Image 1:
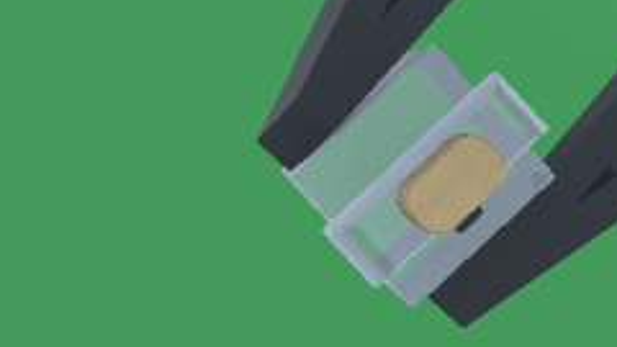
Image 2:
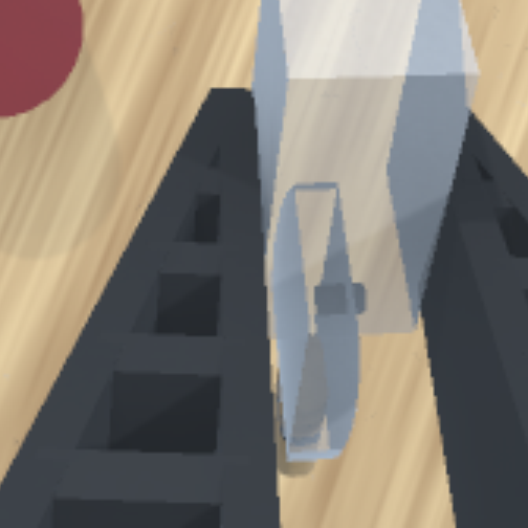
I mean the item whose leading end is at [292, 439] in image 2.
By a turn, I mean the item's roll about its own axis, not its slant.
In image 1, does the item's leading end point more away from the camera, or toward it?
toward
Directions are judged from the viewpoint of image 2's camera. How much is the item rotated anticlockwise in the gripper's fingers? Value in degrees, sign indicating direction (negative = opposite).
5
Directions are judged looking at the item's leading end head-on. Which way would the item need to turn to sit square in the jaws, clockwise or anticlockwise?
anticlockwise
